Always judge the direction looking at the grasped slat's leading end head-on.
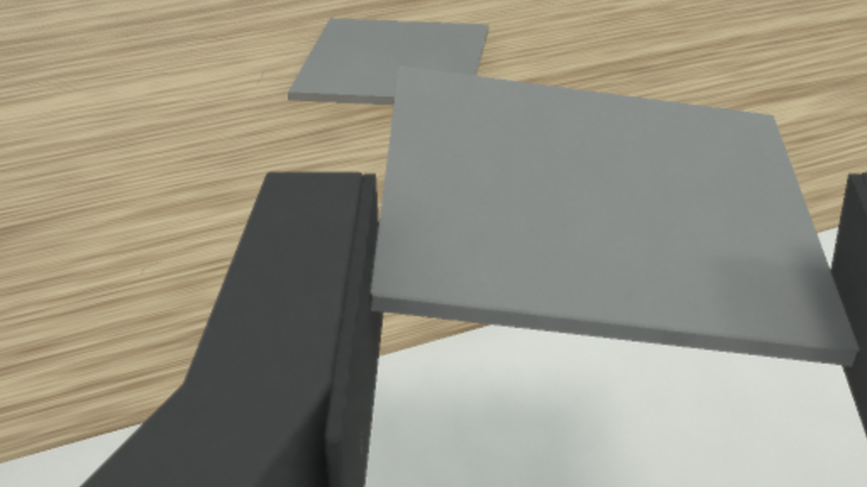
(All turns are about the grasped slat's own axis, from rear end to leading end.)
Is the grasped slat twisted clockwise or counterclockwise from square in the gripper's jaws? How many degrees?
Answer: Counterclockwise, 9°
